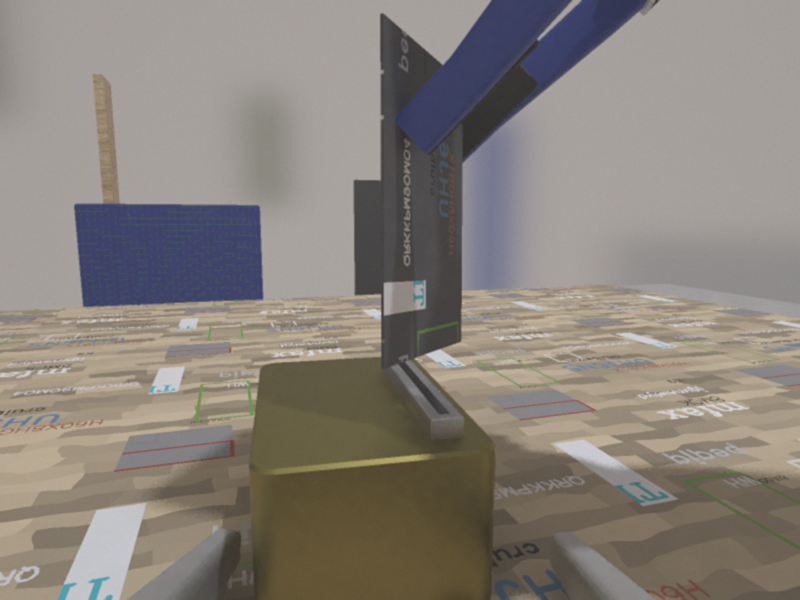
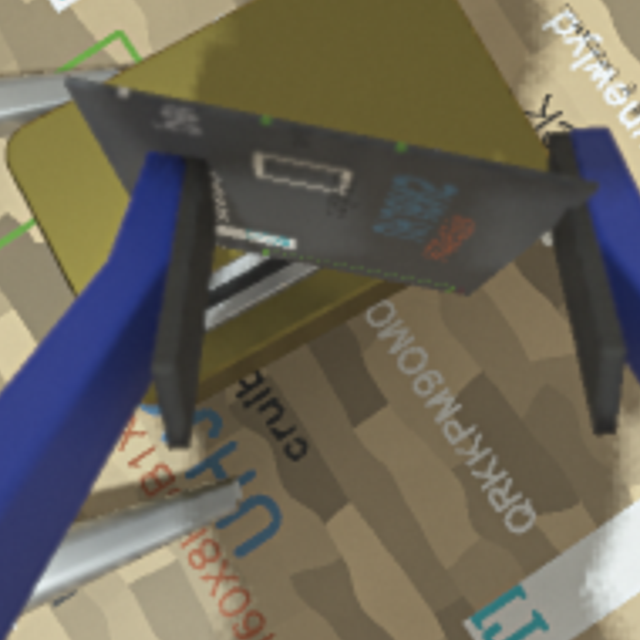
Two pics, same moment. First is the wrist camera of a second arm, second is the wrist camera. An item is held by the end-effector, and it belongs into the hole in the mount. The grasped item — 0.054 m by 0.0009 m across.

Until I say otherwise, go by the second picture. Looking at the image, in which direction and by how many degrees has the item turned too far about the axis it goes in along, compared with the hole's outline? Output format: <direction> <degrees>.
clockwise 40

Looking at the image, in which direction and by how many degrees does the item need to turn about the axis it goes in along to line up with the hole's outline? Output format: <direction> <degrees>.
counterclockwise 40

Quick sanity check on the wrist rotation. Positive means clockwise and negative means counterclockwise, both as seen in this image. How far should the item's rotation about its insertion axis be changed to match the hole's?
-40°

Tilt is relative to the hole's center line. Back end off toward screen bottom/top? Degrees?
Toward screen top, 2°

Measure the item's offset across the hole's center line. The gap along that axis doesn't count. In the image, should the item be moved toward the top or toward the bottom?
Top

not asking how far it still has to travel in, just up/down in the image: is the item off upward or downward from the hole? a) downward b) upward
a

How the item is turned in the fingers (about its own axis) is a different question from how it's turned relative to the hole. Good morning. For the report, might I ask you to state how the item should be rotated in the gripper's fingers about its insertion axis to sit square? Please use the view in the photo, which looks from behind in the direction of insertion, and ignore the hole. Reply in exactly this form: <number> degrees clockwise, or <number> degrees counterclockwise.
13 degrees counterclockwise

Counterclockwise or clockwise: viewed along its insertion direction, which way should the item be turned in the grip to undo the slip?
It should be turned counterclockwise in the grip.

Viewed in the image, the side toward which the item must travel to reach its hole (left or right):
Left

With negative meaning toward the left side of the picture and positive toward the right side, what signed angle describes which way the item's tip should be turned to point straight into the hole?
+5°

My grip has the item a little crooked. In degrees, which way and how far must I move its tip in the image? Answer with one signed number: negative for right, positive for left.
-5°
